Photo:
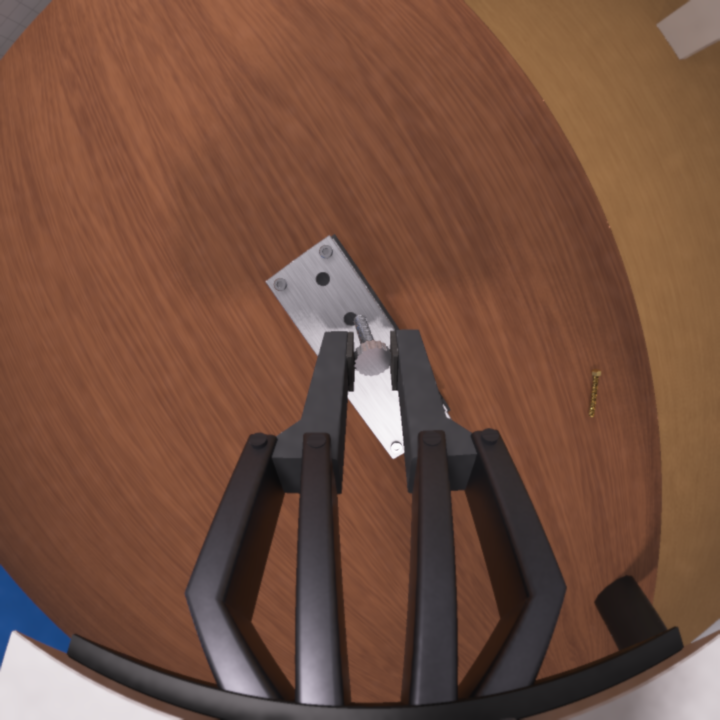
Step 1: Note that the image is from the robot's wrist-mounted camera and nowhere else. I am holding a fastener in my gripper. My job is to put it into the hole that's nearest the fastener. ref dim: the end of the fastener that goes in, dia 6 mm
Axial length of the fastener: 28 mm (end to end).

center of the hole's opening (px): (350, 319)
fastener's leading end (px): (360, 320)
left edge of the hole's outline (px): (343, 319)
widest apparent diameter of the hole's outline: 15 px
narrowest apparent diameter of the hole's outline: 14 px
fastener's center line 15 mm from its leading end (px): (367, 341)
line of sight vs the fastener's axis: 37°
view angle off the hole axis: 8°
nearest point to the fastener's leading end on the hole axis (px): (349, 321)
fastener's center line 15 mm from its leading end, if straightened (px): (359, 325)
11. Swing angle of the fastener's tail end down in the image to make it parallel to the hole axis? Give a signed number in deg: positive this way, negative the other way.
-27
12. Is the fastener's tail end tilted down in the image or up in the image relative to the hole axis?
down
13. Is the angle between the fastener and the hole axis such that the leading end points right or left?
left
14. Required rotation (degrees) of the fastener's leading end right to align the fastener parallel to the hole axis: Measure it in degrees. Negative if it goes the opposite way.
12
